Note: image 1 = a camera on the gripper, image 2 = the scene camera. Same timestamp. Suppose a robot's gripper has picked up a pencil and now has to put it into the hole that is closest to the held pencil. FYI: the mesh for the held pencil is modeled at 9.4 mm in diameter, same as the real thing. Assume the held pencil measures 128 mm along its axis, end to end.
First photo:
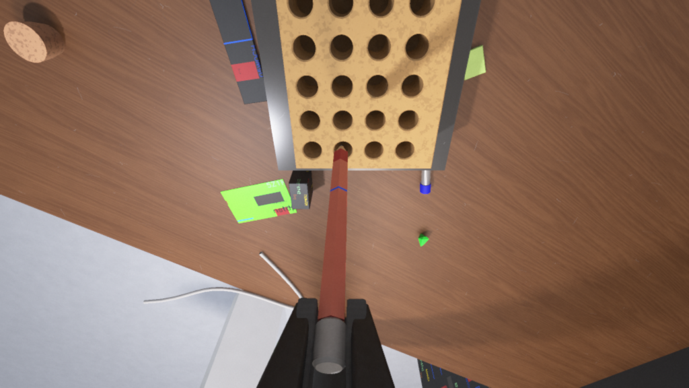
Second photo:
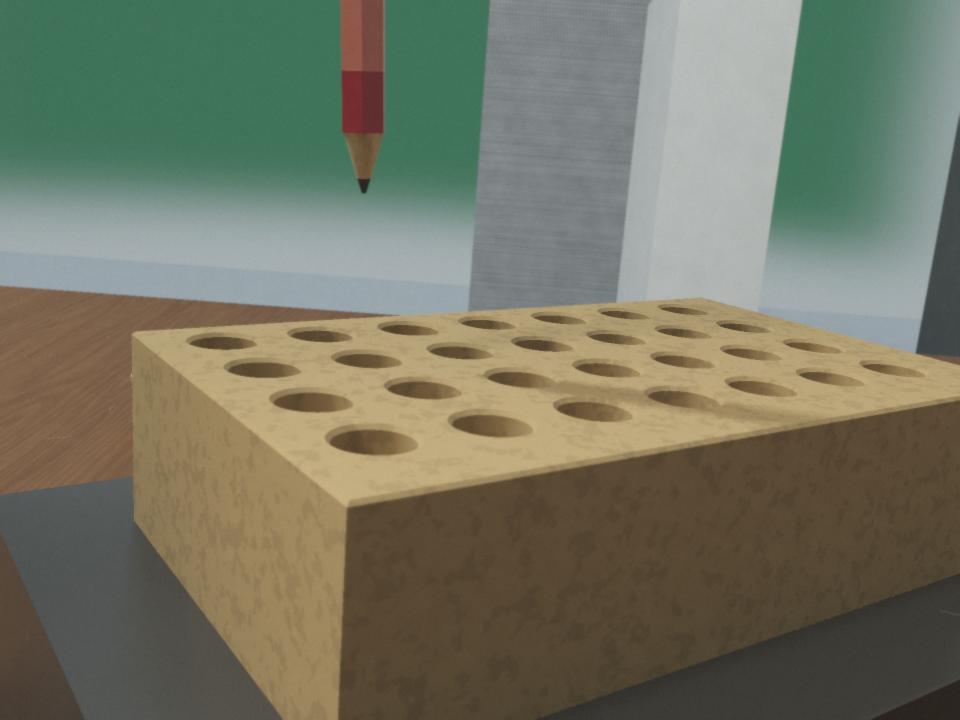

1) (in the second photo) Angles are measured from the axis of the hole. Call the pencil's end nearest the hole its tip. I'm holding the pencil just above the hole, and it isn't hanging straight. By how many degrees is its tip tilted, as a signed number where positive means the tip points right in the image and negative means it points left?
3°

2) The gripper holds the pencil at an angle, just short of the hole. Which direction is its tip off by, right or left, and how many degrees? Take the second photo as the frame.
Right, 3 degrees

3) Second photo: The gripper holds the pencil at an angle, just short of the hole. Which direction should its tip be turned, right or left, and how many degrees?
Left, 3 degrees

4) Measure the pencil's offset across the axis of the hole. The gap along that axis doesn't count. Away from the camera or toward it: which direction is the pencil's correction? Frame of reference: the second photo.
Away from the camera.

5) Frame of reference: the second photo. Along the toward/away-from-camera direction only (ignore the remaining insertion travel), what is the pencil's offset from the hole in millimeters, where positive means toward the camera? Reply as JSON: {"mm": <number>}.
{"mm": 1}

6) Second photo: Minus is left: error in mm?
-3 mm

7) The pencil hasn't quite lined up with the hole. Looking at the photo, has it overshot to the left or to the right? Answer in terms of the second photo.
It has overshot to the left.

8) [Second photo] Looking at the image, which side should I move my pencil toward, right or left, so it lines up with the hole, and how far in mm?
Right, 3 mm
